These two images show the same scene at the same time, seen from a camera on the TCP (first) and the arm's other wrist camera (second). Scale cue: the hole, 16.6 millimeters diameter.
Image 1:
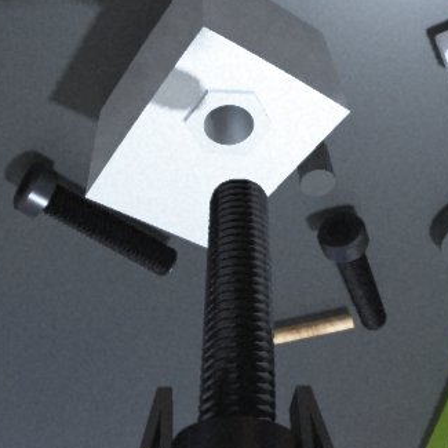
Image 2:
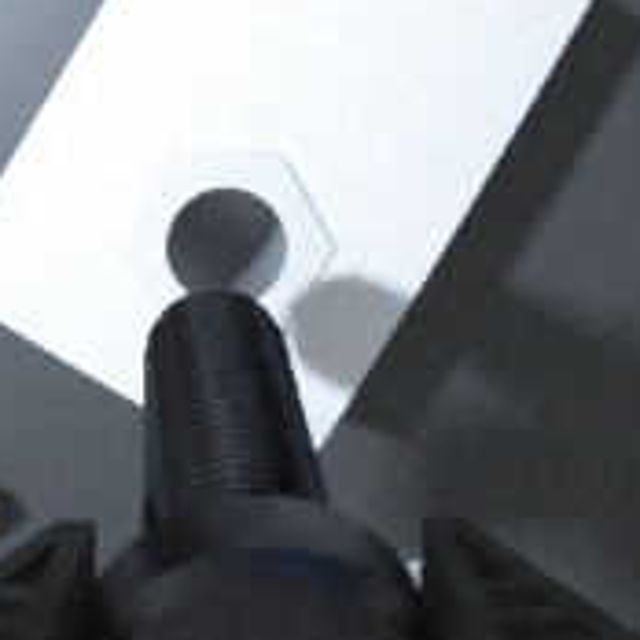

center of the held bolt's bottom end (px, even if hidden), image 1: (238, 199)
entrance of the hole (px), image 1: (228, 125)
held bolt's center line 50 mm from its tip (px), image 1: (238, 347)
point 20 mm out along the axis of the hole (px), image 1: (231, 165)
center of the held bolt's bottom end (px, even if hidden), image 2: (215, 352)
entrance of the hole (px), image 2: (226, 247)
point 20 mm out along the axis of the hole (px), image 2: (224, 273)
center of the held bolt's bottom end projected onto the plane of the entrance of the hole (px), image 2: (221, 285)
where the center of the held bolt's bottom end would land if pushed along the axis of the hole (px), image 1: (231, 112)
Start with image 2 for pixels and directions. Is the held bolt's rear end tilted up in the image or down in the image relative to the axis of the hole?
down
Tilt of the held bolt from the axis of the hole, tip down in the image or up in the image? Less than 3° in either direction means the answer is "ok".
up
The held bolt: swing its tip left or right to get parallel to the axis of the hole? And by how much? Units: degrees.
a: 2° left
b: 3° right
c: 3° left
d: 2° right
b
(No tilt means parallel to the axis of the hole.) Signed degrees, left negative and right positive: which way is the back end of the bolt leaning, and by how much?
+3°
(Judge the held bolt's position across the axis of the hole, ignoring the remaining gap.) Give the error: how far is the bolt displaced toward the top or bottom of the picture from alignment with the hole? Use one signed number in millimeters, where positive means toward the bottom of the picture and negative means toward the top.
+5.3 mm
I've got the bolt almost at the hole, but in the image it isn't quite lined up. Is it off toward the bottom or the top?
bottom
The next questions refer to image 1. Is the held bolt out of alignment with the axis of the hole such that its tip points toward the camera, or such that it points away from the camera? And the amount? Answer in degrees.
away, 4°
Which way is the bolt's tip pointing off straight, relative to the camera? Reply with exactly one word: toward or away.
away
